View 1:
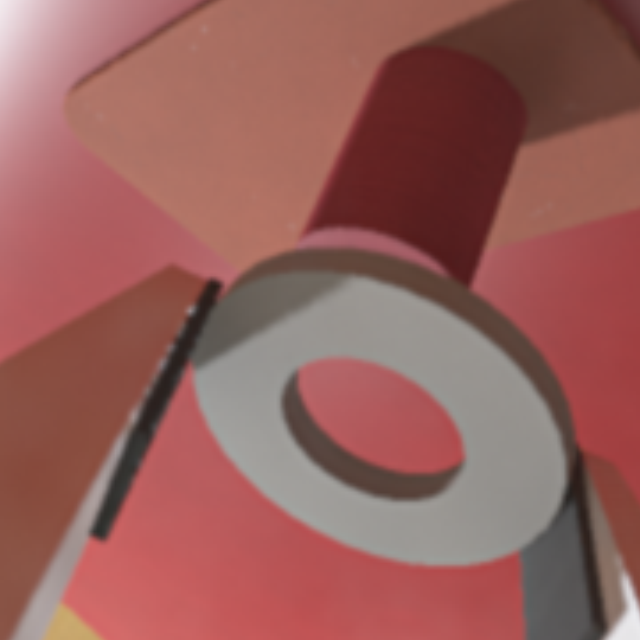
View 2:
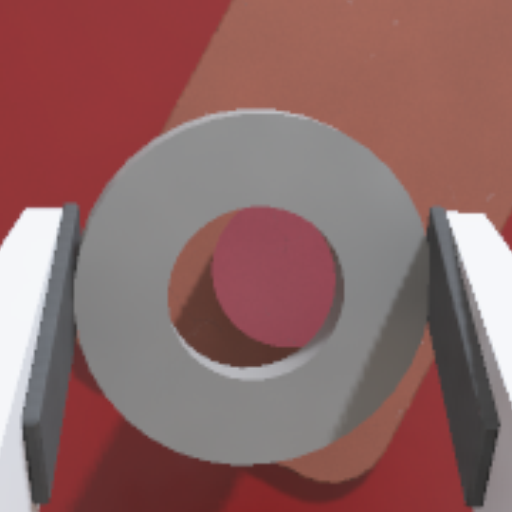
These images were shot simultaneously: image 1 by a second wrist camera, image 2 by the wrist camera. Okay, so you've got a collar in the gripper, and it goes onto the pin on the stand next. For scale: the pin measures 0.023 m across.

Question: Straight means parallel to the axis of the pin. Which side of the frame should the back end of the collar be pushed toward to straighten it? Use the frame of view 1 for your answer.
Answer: Right
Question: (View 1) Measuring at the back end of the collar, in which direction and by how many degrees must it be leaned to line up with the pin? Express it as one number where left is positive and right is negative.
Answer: -7°
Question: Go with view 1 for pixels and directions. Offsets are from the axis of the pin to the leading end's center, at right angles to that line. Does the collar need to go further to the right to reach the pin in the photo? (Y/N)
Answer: N
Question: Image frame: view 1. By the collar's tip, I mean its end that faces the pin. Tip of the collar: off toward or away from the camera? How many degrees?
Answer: Away, 15°
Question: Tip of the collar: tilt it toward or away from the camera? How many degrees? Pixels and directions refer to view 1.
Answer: Toward, 15°
